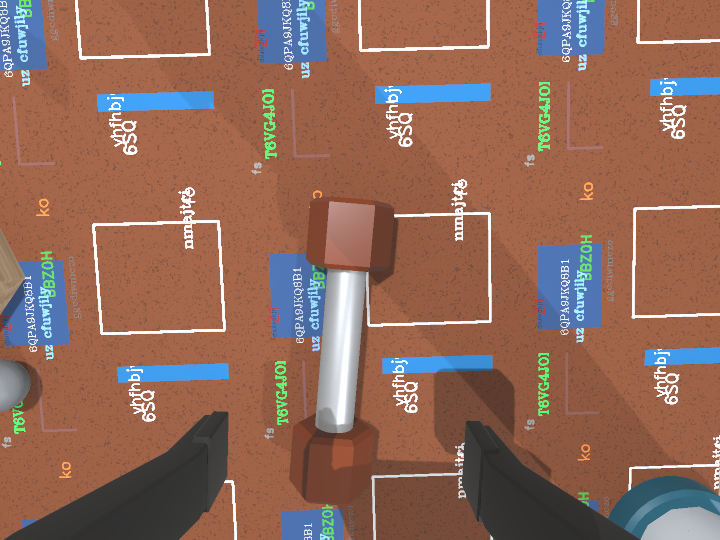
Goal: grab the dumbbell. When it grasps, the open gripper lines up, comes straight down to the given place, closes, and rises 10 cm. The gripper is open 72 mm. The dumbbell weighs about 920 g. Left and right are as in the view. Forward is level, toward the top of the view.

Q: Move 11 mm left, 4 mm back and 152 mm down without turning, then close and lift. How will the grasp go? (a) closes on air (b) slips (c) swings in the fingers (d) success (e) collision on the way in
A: d

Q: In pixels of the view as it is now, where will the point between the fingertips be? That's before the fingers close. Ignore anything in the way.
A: (333, 343)
